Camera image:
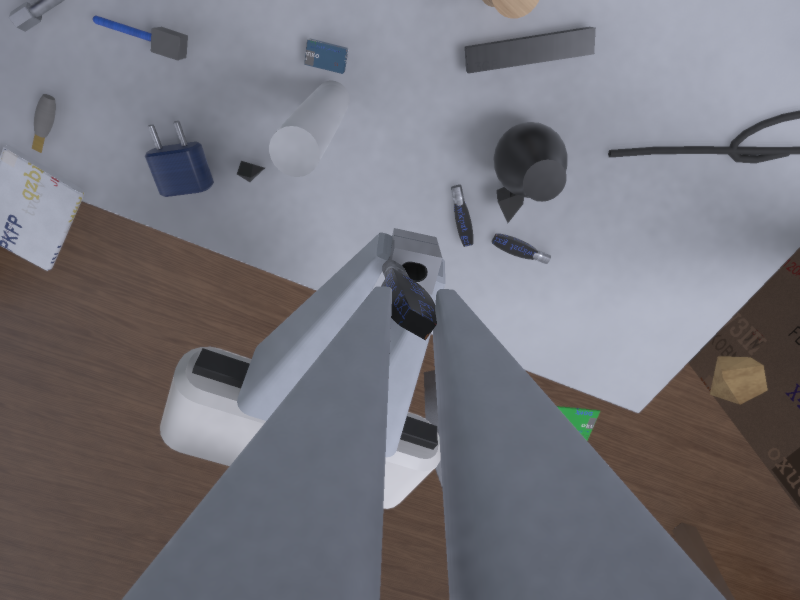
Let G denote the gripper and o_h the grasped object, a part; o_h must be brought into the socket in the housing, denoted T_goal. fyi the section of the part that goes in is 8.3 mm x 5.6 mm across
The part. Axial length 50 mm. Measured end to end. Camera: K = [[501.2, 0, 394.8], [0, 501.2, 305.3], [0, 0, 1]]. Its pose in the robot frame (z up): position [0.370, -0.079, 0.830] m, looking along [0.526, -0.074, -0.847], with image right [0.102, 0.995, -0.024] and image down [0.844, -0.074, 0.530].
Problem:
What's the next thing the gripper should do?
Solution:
Tilt the part's tail end 7 deg left and 5 deg to the far side, pivoting on its tip. Turn it 21 deg counterclockwise, as seen from its tail end. Move the part 6.7 mm right and 1.5 mm to the far side. Then slide it straight in.
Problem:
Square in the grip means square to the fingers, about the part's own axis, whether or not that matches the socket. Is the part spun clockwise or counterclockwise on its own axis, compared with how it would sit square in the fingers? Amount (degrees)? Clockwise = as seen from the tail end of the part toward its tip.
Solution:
clockwise, 31 deg
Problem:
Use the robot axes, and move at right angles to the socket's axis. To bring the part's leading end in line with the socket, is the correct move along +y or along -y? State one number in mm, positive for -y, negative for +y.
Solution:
-6.6
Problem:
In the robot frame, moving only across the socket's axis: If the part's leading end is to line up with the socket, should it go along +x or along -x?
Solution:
+x
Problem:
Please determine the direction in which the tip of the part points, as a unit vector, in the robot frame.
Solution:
[0.20, -0.17, -0.97]
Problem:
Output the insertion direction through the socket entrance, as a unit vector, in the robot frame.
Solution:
[0.12, -0.05, -0.99]
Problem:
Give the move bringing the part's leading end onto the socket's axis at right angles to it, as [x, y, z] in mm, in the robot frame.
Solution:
[1.7, 6.6, -0.1]
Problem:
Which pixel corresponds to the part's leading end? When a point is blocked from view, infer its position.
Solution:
[393, 269]
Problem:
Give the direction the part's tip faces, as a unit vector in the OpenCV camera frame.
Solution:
[-0.12, -0.33, 0.93]
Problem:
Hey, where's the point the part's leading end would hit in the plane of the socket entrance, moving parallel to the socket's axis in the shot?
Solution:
[393, 269]
